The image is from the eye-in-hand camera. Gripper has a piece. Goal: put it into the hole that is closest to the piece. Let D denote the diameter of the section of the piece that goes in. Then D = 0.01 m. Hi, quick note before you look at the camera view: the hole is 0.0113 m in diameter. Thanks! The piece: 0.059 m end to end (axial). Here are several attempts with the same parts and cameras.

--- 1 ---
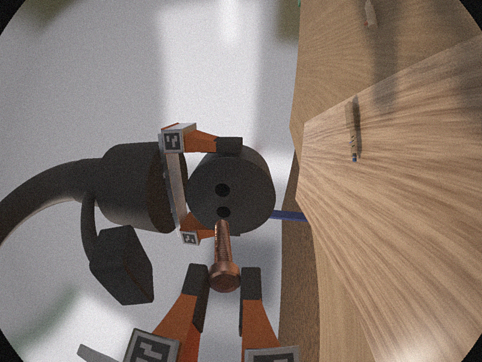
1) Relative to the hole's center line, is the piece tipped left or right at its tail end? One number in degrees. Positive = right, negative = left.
+6

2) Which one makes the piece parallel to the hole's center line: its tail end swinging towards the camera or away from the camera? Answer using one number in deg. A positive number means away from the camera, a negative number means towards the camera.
+14

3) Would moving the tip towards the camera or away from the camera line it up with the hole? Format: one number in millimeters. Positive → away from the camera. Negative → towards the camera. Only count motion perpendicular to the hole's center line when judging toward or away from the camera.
-3.9
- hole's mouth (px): [223, 212]
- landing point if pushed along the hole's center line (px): [223, 216]
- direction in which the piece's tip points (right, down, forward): [-0.13, -0.24, 0.96]
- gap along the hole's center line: 10.9 mm

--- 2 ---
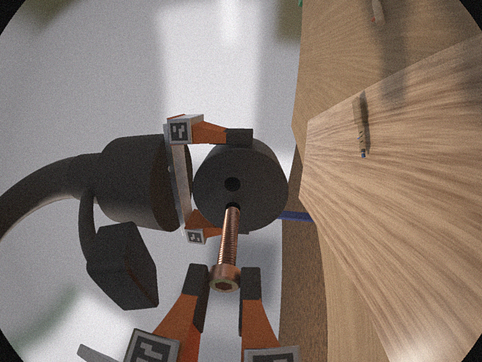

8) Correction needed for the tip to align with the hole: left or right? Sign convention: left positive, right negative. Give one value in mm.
+0.2

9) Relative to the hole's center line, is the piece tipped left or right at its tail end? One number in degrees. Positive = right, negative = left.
0

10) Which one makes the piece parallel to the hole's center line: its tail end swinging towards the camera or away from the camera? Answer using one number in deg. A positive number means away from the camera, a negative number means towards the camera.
0

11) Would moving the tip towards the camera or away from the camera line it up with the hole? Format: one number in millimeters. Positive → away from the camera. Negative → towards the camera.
0.0
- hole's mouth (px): [232, 208]
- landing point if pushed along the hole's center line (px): [233, 208]
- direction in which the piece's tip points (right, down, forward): [0.03, -0.45, 0.89]
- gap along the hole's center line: 4.6 mm
